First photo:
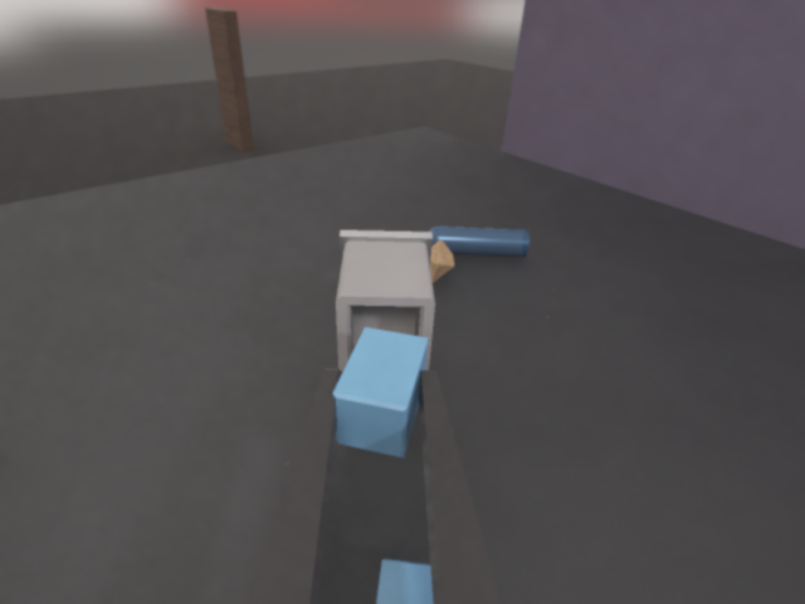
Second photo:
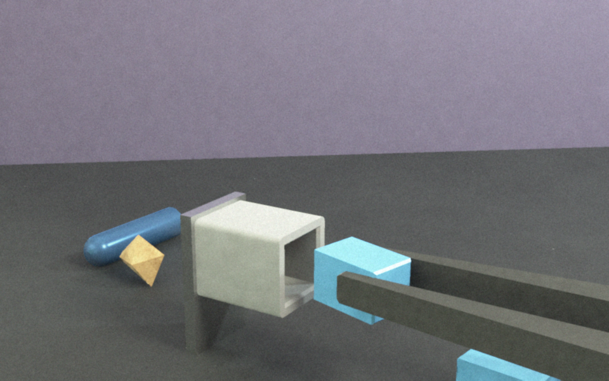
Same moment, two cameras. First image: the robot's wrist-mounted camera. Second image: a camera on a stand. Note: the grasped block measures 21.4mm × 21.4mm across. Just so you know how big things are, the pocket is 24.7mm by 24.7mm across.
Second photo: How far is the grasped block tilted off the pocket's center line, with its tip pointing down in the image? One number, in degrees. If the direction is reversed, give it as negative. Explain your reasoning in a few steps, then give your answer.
Tip at [331, 267]
10 mm back along its center line: [349, 274]
If it were straight, that would be at [352, 272]
The difference has a component of 3.0 px down in the image
At about 2.5 px/mm, that's 3.0 / 2.5 = 1.2 mm
Its back end leans asin(1.2 / 10) = 7° that way, so its tip points up in the image
Final answer: -7
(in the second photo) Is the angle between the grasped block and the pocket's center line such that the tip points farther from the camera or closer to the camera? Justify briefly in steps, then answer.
If it were straight, the grasped block would be seen about 62° from end-on
It's seen about 50° from end-on
Its back end leans 62 - 50 = 12° closer to the camera, so its tip points farther from the camera
Final answer: Farther
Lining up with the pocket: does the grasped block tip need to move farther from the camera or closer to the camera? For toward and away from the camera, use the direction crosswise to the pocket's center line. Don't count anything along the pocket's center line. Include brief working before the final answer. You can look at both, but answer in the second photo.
The second photo: tip at [331, 267], pocket at [302, 266]
The first photo: tip at [395, 355], pocket at [384, 337]
Let g be the gap along the axis, d the offset away from the second photo's camera, and s the offset downward in the second photo
s ≈ -2.3 mm
In the second photo it looks 11.4 mm out along the axis: 0.87 g + 0.5 d = 11.4
In the first photo it looks 3.9 mm across the axis (right is positive): 0.9 d - 0.44 s = 3.9
Solving: g = 11.3 mm, d = 3.2 mm
Final answer: Closer
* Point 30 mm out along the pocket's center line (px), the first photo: [384, 395]
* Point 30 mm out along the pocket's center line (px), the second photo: [367, 281]
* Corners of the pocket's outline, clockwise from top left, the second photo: [286, 247], [318, 229], [318, 284], [286, 304]
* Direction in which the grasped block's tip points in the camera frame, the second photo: [-0.69, -0.23, 0.69]
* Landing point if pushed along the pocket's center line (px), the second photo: [307, 261]
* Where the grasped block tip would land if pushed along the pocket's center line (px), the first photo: [395, 335]
